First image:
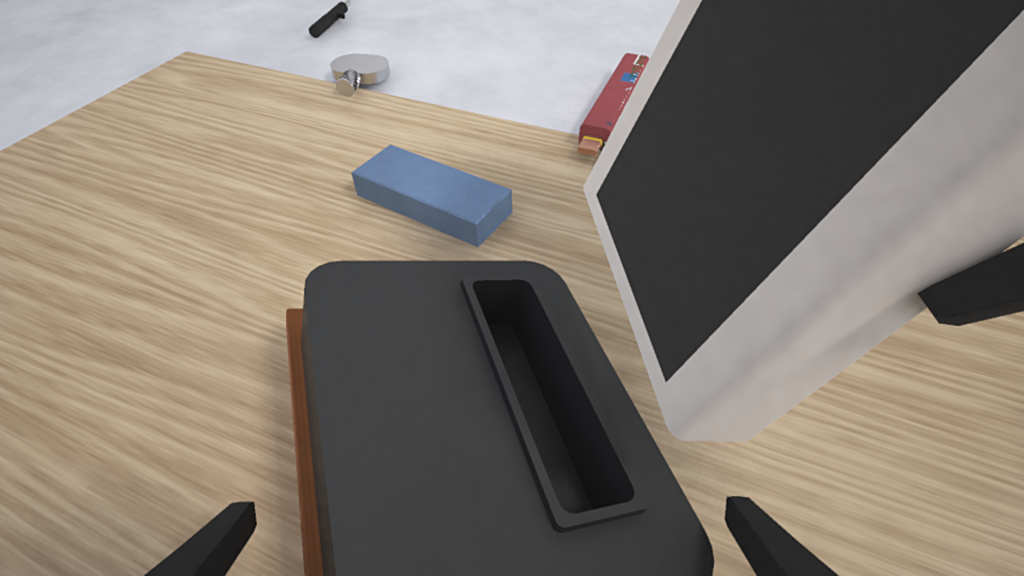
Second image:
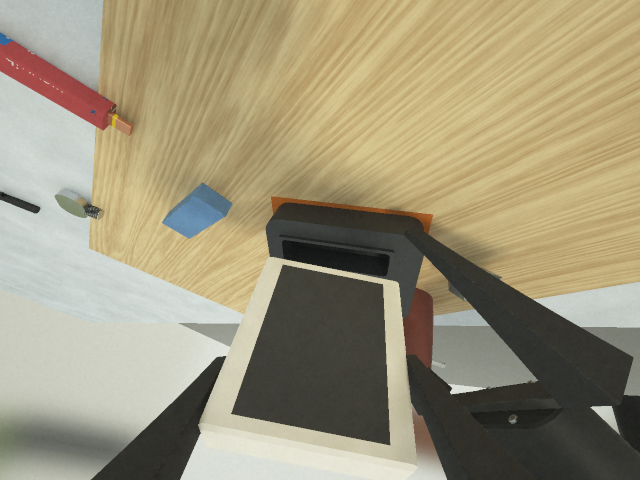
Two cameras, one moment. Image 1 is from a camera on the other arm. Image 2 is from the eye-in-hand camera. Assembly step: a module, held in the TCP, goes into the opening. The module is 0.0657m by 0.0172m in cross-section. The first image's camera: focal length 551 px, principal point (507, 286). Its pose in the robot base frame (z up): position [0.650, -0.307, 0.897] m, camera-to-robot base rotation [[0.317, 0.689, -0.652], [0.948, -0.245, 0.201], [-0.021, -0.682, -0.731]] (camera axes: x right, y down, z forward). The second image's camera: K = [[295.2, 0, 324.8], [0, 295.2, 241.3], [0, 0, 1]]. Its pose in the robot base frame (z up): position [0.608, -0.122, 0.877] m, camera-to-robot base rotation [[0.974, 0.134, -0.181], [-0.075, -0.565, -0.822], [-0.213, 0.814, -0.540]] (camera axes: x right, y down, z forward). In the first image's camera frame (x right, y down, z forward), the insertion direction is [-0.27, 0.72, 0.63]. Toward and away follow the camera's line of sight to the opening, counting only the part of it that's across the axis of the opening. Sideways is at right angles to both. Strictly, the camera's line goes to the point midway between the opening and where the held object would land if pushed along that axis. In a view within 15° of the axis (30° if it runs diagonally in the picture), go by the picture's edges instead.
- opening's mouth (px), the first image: (543, 374)
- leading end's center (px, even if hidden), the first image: (651, 295)
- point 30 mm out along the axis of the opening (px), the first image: (589, 282)
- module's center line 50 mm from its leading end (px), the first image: (821, 73)
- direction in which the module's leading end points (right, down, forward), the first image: [-0.30, 0.65, 0.70]
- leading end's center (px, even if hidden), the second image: (331, 279)
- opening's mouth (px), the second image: (333, 258)
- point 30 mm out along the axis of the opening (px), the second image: (322, 294)
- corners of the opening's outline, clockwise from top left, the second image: (281, 239), (390, 254), (386, 277), (284, 261)
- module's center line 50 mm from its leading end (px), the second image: (317, 374)
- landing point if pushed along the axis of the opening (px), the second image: (342, 243)
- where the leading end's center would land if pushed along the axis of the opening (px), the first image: (595, 385)
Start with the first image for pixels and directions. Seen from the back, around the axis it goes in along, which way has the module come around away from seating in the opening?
Clockwise
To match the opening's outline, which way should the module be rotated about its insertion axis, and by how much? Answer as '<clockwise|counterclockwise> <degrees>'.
counterclockwise 9
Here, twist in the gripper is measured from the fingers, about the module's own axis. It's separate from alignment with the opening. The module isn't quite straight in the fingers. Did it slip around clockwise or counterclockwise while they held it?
It slipped around clockwise, 9 degrees.
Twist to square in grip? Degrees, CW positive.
-9°
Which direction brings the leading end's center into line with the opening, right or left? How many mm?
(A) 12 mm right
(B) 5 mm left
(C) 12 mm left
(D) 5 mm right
C
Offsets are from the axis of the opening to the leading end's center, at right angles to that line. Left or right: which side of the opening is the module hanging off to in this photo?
right
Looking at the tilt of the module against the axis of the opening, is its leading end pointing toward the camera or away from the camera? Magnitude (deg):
away, 4°
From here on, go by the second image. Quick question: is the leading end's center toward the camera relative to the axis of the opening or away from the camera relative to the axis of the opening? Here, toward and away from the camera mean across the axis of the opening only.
toward
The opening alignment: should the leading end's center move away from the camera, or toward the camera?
away
